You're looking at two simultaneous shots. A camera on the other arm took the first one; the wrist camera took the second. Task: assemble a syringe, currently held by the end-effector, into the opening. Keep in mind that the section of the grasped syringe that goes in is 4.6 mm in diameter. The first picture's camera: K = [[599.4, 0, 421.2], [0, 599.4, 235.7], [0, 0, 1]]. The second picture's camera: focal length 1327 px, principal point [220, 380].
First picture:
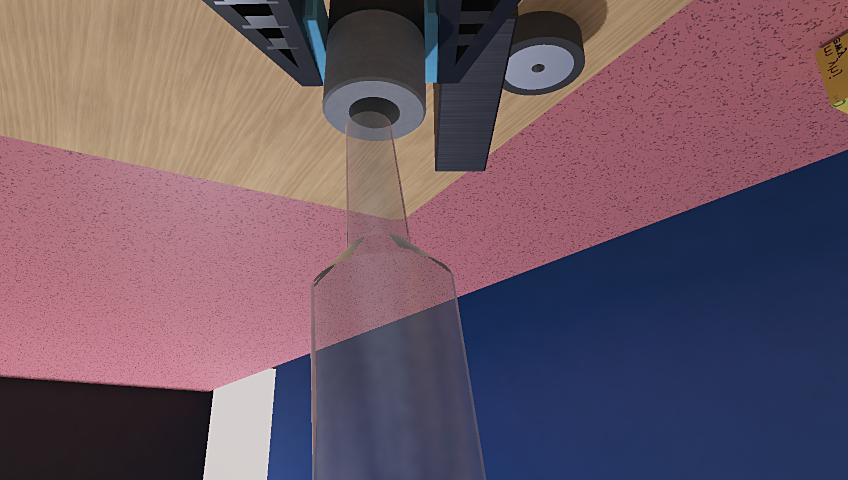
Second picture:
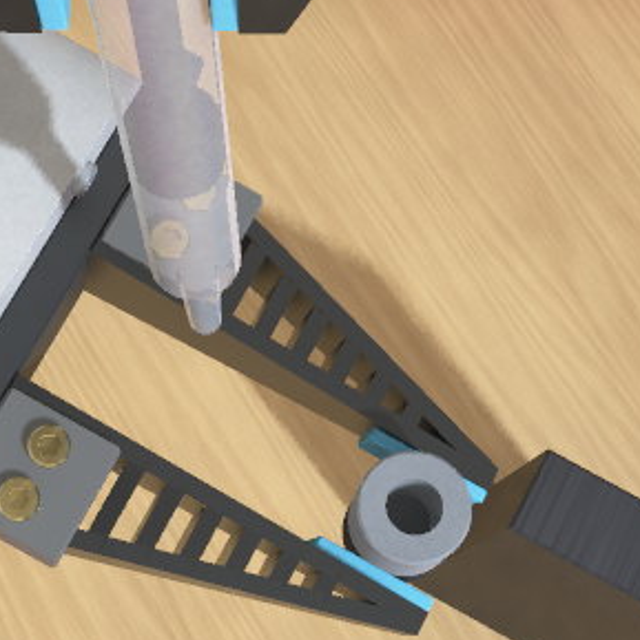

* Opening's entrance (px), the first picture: [374, 113]
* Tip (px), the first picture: [368, 127]
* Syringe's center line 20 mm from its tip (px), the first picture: [389, 361]
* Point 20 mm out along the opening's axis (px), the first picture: [371, 234]
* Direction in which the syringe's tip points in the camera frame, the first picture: [-0.11, -0.84, 0.53]
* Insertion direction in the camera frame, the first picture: [-0.01, -0.90, 0.43]
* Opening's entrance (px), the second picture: [414, 506]
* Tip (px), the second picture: [205, 319]
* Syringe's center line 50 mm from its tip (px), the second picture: [160, 54]
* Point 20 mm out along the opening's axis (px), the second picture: [437, 478]
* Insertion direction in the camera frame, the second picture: [0.01, 0.26, 0.96]
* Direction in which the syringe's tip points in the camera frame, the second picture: [0.06, 0.40, 0.91]
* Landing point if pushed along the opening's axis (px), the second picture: [208, 377]
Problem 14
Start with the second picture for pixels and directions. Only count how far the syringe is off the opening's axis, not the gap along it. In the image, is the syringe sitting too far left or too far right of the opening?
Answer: Left
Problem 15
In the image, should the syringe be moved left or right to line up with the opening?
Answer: Right
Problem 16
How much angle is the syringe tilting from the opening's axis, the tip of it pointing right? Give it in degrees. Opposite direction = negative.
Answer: 3.3
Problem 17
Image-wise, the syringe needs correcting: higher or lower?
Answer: Lower
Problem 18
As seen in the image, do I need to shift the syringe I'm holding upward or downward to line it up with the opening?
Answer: downward
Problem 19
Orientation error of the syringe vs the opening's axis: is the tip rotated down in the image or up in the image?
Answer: Down
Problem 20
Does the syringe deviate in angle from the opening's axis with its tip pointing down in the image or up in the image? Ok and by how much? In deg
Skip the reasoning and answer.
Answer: Down, 8.5°
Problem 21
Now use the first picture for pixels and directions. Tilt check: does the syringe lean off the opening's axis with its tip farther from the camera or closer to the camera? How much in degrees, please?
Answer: Farther, 7.5°
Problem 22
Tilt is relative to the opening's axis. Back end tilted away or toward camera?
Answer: toward
